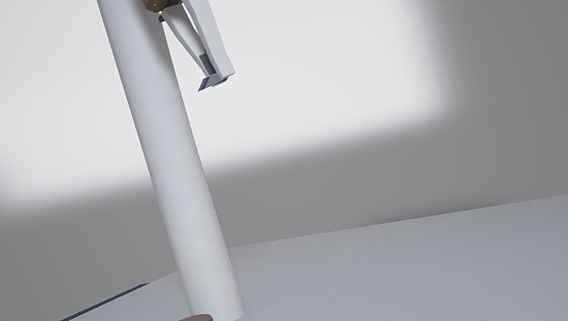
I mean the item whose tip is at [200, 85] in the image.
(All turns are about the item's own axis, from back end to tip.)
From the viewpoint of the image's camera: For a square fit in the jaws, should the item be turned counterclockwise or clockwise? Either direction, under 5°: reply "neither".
clockwise
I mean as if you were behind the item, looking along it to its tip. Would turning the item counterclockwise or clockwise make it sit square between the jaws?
counterclockwise
